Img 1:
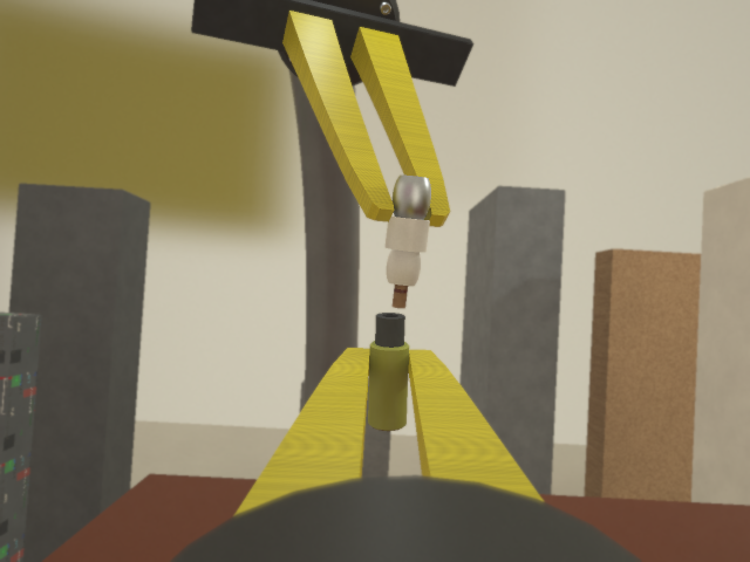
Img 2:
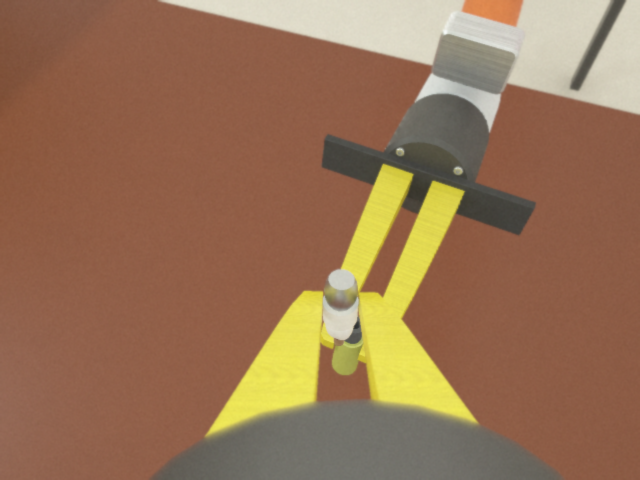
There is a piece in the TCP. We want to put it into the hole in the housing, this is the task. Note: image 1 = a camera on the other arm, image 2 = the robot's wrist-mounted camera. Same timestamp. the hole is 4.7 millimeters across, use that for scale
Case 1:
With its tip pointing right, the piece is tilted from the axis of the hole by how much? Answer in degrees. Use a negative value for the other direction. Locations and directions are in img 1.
-5
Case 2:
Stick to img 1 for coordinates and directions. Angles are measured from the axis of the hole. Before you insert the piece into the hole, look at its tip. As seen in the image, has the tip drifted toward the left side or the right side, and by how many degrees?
The left side, 5 degrees
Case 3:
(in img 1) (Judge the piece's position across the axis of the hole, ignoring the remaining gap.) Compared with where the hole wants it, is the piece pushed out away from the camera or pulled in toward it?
Pushed out
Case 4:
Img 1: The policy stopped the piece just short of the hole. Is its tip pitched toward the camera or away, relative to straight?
Its tip is pitched toward the camera.
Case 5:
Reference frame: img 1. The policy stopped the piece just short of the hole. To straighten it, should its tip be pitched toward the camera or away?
Its tip should be pitched away from the camera.
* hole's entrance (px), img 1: [390, 315]
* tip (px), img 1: [398, 307]
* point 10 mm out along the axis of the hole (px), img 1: [391, 281]
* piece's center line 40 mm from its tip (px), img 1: [414, 177]
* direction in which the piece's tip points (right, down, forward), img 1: [-0.11, 0.99, 0.12]
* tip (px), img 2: [338, 341]
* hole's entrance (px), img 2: [354, 324]
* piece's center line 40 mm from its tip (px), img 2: [341, 279]
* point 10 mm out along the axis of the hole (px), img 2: [357, 310]
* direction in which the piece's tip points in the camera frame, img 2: [0.00, 0.67, 0.74]
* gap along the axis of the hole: 0.3 mm
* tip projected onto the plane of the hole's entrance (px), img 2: [338, 342]
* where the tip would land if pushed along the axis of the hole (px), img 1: [398, 308]
